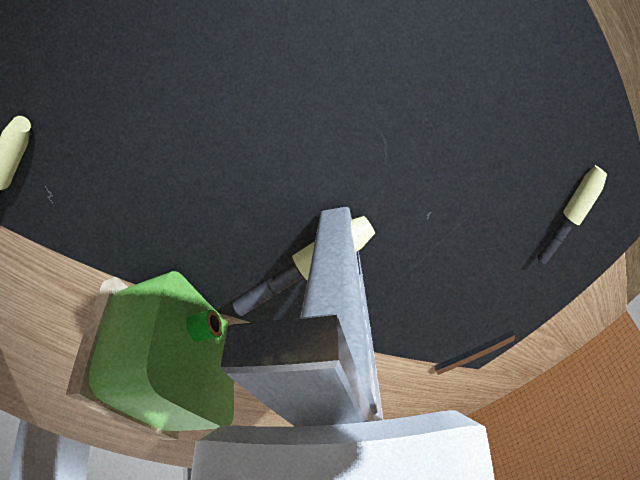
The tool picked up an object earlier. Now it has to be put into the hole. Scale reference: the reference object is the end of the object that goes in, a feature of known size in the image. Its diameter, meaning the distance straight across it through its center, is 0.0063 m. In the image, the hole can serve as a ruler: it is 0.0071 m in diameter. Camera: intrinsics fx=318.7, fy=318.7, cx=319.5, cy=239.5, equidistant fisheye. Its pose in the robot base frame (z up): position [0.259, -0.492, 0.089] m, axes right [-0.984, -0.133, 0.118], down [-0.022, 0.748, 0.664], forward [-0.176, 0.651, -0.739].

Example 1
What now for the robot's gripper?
Tilt the object's back end 15° toward the bottom of the picture, pivoting on its tip. Shift the object 3.0 mm toward the bottom of the picture. Then slide it straight in.

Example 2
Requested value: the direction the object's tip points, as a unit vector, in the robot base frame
[0.80, 0.56, 0.21]

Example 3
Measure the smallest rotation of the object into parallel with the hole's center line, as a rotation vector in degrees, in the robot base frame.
[-5, 11, -9]

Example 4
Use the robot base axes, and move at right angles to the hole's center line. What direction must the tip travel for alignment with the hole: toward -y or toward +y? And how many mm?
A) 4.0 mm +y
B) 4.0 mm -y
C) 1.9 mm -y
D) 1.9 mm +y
D

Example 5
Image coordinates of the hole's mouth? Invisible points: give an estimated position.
(214, 323)

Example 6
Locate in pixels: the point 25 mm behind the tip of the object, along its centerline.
(289, 275)

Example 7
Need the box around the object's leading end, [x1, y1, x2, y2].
[232, 304, 239, 314]

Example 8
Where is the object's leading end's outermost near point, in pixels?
(233, 310)

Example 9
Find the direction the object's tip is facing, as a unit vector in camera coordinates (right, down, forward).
[-0.84, 0.54, 0.07]

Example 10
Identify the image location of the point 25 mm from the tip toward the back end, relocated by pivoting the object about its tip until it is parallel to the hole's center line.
(296, 292)
